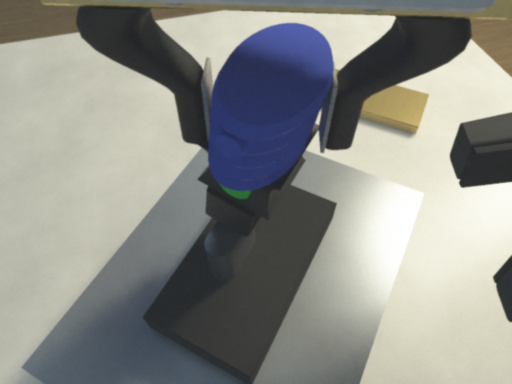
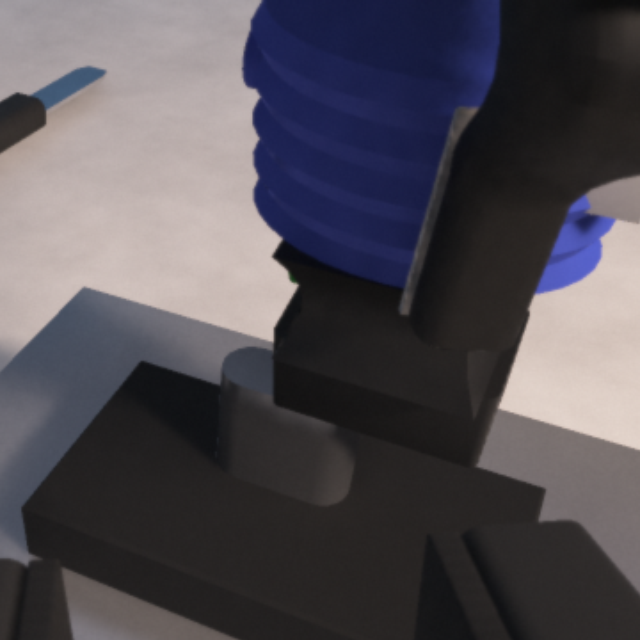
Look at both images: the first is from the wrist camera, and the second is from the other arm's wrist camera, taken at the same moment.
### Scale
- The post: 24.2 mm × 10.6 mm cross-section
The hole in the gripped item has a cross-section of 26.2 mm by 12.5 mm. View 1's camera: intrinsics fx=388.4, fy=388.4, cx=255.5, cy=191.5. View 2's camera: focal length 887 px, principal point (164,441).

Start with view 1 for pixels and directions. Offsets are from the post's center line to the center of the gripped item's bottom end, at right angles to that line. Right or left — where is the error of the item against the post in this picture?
Right

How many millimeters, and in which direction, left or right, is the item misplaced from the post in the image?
7 mm, right

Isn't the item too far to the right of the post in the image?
Yes

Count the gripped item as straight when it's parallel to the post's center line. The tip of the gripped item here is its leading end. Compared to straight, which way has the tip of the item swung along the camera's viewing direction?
Away from the camera

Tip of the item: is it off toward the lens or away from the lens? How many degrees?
Away from the lens, 7°

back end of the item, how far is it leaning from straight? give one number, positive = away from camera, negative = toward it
-7°

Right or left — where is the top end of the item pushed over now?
It is pushed over to the right.

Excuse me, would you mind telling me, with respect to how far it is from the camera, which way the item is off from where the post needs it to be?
Too far from the camera

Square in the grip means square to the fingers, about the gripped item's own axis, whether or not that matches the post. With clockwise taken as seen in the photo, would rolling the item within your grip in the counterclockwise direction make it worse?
No

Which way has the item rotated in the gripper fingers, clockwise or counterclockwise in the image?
Clockwise

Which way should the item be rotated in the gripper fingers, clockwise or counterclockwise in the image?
Counterclockwise
